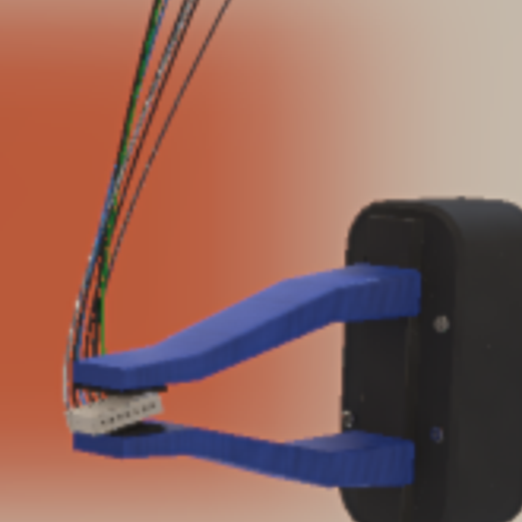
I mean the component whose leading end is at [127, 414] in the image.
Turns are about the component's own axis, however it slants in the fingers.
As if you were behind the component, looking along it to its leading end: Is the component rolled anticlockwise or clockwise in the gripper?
Clockwise

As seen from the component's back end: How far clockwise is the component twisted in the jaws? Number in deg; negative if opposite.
16

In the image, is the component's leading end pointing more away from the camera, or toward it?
Toward

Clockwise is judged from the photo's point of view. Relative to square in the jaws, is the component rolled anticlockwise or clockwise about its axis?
Anticlockwise
